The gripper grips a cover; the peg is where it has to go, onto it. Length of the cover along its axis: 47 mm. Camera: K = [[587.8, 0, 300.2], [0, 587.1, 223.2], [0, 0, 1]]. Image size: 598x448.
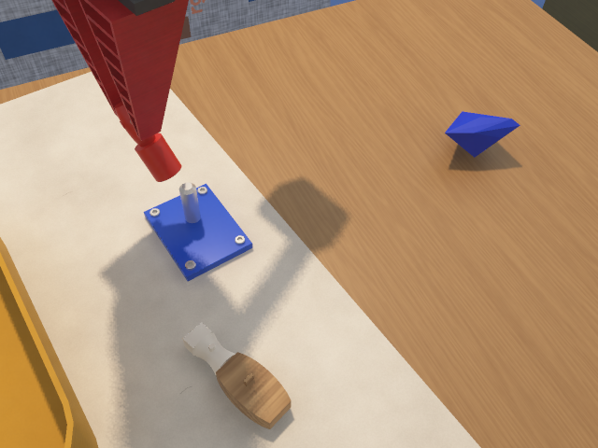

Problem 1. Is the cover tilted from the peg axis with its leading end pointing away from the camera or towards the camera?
towards
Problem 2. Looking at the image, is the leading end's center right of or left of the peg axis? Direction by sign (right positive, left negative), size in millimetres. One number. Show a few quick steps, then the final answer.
Leading end at [168, 173], peg at [187, 186]
Gap along the axis ≈ 7.6 mm
Pushed straight on, it lands at [170, 182]
Its miss has a component of 15.2 px left
Scale that way ≈ 1.75 px/mm
Offset = 15.2 / 1.75 = 8.7 mm
Answer: -8.7
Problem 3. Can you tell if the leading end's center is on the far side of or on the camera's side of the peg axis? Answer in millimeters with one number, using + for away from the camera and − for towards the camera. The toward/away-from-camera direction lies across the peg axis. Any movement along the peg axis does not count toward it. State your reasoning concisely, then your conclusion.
Leading end at [168, 173], peg at [187, 186]
Gap along the axis ≈ 7.6 mm
Pushed straight on, it lands at [170, 182]
Its miss has a component of 7.0 px away from the camera
Scale that way ≈ 1.27 px/mm
Offset = 7.0 / 1.27 = 5.5 mm
Answer: 5.5
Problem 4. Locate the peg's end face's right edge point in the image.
[192, 185]
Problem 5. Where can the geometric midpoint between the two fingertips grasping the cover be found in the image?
[137, 122]
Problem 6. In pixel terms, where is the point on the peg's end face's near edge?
[187, 189]
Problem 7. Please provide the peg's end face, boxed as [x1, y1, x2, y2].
[182, 182, 192, 189]
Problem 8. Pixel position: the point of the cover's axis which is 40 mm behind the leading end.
[129, 114]
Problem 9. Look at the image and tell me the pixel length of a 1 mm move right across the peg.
1.7
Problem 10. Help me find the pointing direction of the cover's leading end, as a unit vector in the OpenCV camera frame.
[0.41, 0.75, 0.52]
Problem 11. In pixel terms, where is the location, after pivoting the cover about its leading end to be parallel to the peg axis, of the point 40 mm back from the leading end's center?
[157, 120]
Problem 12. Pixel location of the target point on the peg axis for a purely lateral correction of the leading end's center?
[185, 177]
